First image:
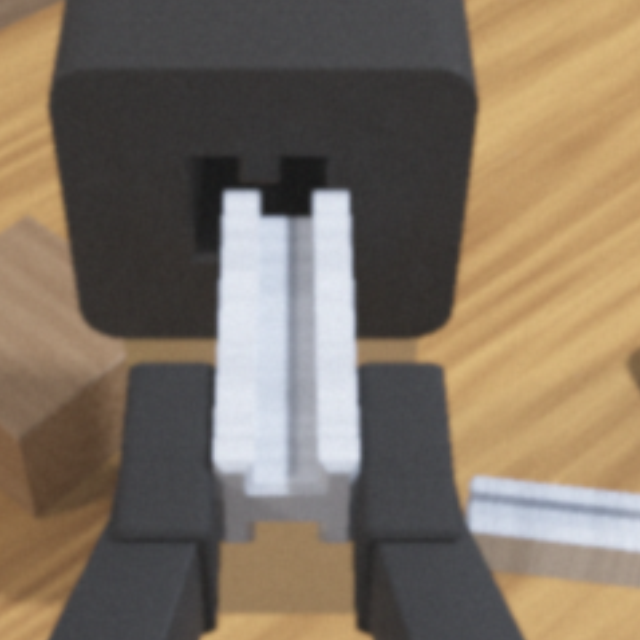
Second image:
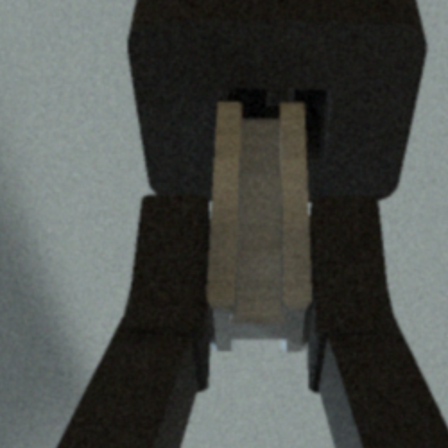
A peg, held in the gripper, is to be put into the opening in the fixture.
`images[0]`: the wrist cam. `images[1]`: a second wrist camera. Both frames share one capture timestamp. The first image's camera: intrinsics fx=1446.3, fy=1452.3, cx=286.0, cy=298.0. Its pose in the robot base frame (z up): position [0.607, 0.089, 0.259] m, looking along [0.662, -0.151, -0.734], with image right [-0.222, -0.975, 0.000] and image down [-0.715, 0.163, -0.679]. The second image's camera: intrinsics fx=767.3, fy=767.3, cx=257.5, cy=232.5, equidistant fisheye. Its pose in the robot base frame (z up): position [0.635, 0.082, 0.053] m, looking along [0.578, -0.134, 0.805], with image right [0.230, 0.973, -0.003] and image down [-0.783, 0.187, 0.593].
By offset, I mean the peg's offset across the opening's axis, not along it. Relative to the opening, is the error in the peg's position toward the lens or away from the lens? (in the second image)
Toward the lens
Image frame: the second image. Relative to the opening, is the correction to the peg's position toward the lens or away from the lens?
Away from the lens
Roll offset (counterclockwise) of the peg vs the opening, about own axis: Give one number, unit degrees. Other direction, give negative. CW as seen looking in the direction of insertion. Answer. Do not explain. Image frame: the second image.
0
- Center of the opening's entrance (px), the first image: x=259, y=211
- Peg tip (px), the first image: x=286, y=231
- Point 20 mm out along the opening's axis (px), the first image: x=257, y=343
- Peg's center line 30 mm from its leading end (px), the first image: x=286, y=443
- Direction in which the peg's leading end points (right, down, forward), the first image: [0.00, -0.73, 0.68]
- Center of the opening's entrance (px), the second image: x=278, y=125
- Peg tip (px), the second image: x=260, y=128
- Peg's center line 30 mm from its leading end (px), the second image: x=259, y=283
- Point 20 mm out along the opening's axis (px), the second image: x=280, y=220
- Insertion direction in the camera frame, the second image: [0.01, -0.81, 0.59]
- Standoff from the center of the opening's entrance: 2.0 mm
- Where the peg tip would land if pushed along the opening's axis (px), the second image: x=260, y=120
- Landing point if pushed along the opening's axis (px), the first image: x=286, y=219
